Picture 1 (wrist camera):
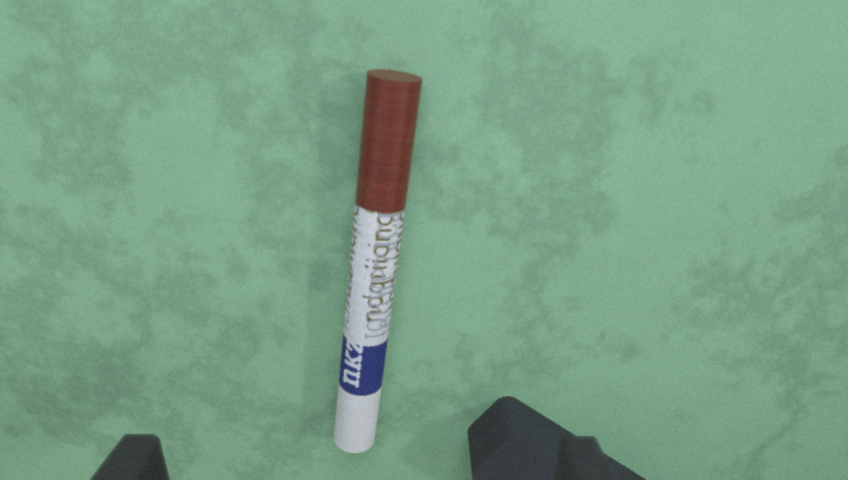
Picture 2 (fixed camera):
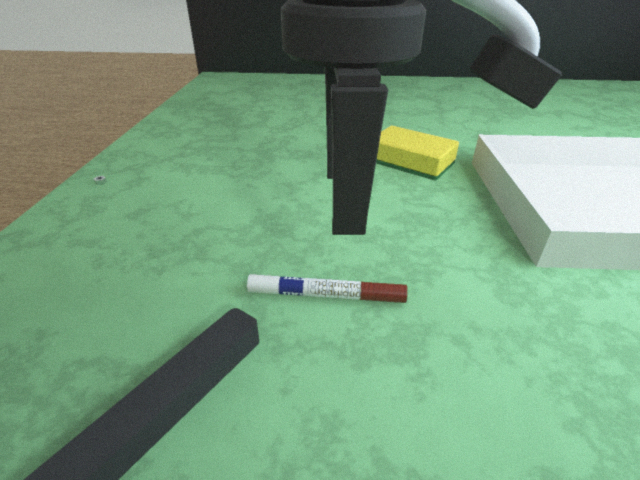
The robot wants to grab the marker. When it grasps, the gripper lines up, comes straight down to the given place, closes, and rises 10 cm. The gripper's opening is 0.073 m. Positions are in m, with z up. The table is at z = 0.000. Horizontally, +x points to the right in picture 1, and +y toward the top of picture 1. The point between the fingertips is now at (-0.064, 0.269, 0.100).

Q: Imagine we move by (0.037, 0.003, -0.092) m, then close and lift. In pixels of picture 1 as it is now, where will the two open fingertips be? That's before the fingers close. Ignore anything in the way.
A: (387, 244) and (608, 246)

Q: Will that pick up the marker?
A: No
